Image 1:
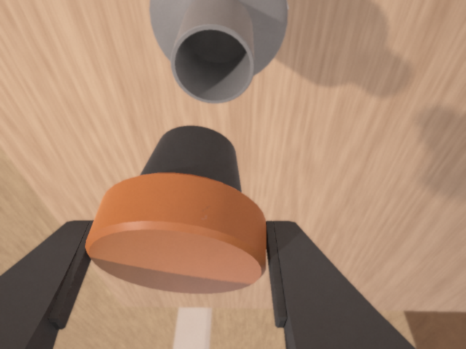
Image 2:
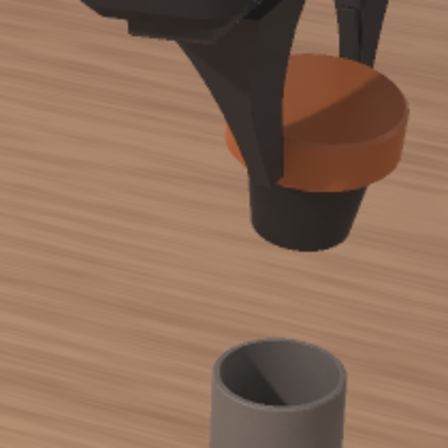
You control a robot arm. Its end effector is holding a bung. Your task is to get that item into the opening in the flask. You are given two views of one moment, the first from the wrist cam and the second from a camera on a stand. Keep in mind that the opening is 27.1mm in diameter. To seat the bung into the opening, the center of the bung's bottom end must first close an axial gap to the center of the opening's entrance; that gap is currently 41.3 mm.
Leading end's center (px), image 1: [197, 154]
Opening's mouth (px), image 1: [212, 68]
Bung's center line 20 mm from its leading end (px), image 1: [185, 218]
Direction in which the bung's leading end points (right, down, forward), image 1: [0.06, -0.79, 0.61]
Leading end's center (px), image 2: [300, 222]
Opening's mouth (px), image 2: [279, 373]
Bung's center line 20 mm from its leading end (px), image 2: [312, 146]
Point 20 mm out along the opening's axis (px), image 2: [283, 298]
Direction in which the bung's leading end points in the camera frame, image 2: [0.00, 0.78, 0.63]
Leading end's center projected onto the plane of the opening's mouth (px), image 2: [291, 380]
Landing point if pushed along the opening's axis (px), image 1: [208, 77]
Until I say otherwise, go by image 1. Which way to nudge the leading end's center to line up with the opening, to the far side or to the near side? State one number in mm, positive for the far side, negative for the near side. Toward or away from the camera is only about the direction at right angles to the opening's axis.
-3.9
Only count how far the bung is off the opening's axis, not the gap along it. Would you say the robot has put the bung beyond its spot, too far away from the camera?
Yes
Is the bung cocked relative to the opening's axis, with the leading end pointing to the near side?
Yes
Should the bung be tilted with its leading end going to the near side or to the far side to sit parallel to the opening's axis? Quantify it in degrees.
6° to the far side
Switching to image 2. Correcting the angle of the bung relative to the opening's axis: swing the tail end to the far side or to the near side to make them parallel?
Far side
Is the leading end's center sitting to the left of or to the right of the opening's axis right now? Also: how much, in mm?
2.8 mm right
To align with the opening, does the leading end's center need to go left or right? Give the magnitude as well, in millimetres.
2.8 mm left
